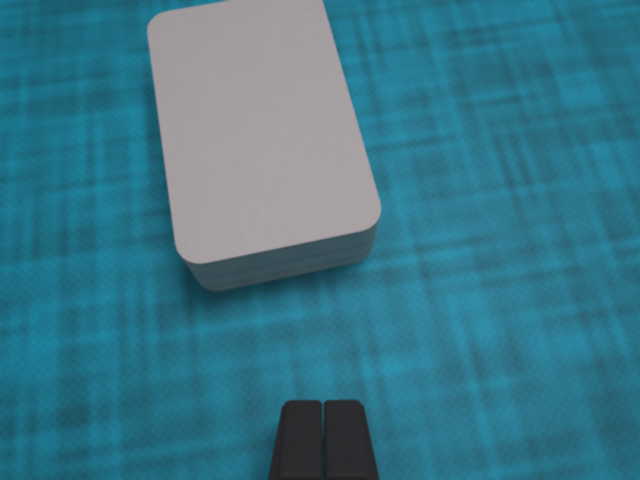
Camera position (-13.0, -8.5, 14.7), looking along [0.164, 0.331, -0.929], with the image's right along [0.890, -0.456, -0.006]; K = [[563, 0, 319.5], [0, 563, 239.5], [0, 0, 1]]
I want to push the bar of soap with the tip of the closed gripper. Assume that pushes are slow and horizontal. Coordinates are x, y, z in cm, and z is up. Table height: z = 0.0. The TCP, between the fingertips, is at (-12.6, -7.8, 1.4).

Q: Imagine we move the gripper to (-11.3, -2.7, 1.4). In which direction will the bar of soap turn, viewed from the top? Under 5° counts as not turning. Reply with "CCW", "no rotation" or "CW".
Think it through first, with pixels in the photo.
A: The push goes from (323, 426) to (278, 215).
In the photo, it goes mostly up.
The center of mass is at (260, 135). Projected to the push's height, it's at (259, 130).
The push's line passes through the center of mass.
Pushing up, through the center of mass, slides it with almost no turn.
Answer: no rotation

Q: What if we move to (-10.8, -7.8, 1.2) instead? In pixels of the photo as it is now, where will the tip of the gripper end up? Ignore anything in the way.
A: (391, 390)

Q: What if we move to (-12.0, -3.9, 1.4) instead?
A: (274, 265)
